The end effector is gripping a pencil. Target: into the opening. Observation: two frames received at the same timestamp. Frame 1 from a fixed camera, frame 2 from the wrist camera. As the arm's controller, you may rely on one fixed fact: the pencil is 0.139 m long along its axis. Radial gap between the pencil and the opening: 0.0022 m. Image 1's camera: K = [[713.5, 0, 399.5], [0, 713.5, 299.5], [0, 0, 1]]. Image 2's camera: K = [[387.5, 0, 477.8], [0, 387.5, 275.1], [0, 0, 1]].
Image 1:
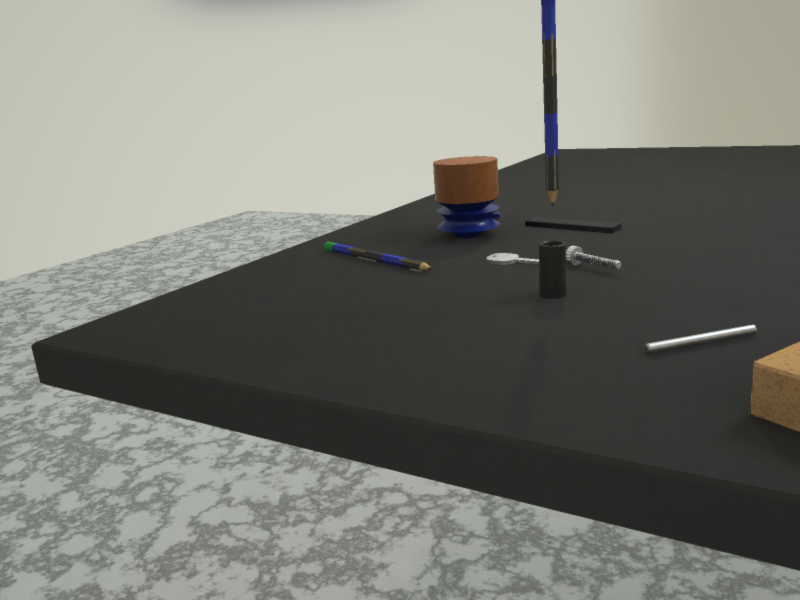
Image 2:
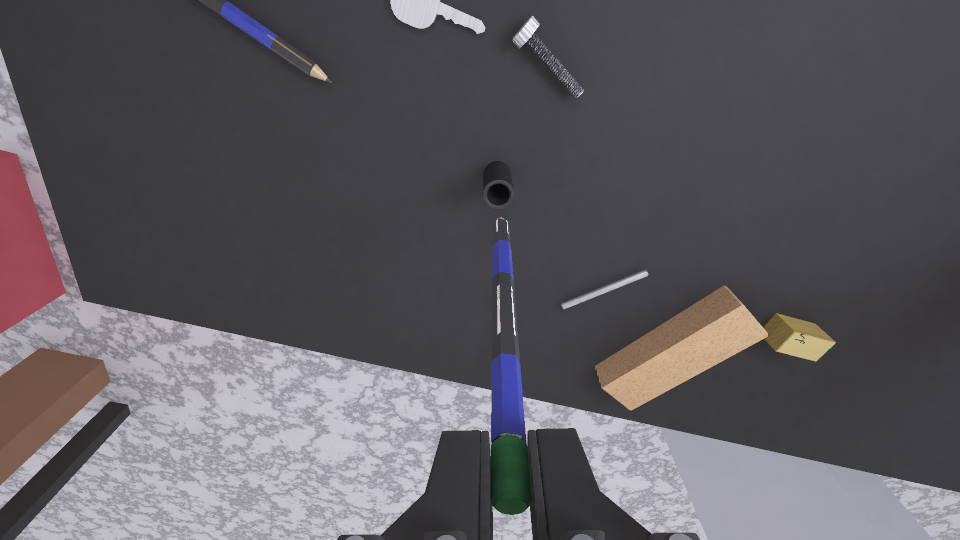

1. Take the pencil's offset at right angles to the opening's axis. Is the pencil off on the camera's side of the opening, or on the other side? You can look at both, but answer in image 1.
the camera's side
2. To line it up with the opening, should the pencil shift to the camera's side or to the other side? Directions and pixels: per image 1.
the other side
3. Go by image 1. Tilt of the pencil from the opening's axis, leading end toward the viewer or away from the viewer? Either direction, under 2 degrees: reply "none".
none
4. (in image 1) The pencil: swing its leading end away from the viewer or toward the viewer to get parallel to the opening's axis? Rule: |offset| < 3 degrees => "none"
none
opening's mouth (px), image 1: (552, 243)
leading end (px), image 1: (552, 205)
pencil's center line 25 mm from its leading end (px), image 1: (551, 166)
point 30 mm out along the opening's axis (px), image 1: (551, 197)
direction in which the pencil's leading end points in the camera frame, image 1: [0.09, 0.95, 0.30]
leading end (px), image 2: (500, 217)
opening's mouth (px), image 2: (498, 195)
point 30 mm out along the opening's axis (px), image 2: (499, 217)
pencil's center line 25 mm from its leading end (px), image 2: (501, 240)
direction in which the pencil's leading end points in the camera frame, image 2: [0.03, -0.54, 0.84]
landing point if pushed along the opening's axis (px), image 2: (499, 198)
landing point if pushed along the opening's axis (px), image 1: (553, 243)
